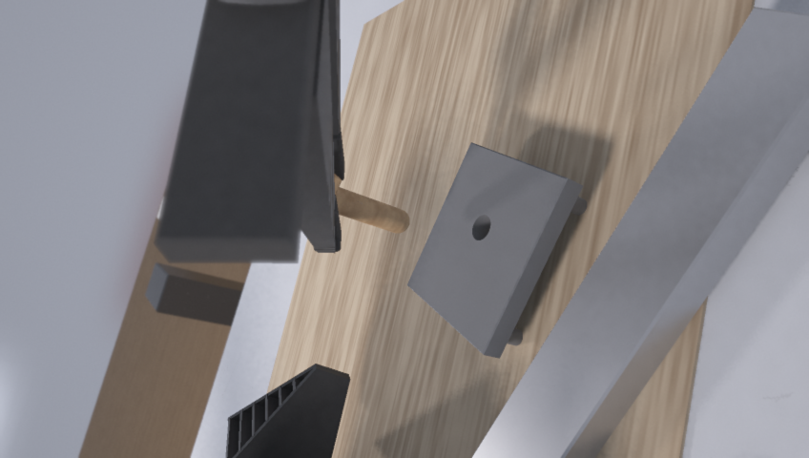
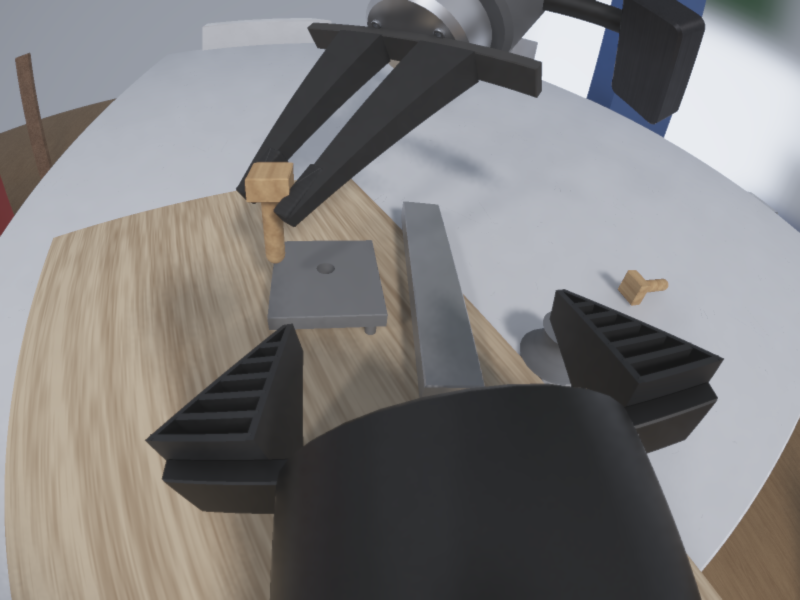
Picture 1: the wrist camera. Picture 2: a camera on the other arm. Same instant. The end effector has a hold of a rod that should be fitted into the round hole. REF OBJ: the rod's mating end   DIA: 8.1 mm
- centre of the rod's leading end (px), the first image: (407, 224)
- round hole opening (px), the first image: (481, 227)
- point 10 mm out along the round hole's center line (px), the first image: (456, 218)
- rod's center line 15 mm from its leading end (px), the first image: (369, 211)
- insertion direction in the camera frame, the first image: [0.80, 0.27, 0.53]
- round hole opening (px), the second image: (325, 268)
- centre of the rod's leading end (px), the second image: (276, 261)
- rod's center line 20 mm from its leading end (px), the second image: (272, 219)
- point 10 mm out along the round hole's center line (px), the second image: (325, 250)
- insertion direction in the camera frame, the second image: [-0.12, 0.74, 0.66]
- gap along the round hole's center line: 11.8 mm
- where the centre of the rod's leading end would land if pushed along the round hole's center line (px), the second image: (278, 283)
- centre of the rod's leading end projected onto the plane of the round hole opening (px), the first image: (435, 234)
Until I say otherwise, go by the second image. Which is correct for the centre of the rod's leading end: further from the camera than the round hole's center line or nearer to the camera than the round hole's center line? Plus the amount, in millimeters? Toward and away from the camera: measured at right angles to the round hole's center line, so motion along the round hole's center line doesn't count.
8.8 mm nearer
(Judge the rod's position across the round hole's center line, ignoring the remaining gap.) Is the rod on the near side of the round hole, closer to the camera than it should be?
Yes
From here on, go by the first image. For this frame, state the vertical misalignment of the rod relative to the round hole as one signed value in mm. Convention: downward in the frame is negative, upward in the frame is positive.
-7.0 mm
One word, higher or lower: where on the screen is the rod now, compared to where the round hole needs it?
lower
